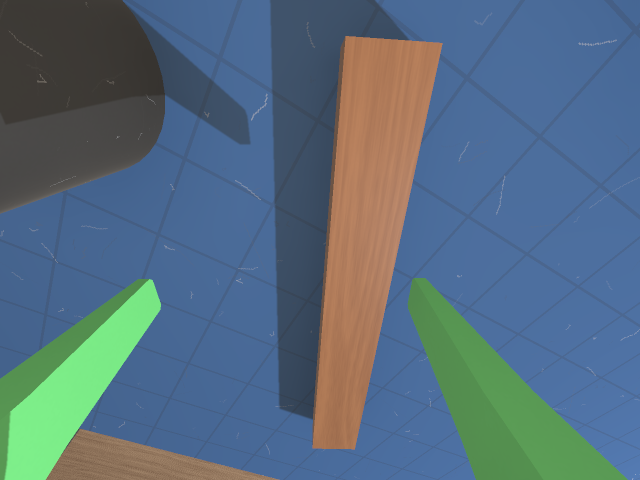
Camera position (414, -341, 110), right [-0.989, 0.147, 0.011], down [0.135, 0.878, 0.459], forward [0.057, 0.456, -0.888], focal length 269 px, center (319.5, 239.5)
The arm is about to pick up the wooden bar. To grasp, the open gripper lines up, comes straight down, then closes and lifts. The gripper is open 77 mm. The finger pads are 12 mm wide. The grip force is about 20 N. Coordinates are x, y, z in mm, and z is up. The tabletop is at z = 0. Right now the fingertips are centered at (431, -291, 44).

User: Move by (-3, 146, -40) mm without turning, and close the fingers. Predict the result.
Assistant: It's held firmly, and lifts cleanly.
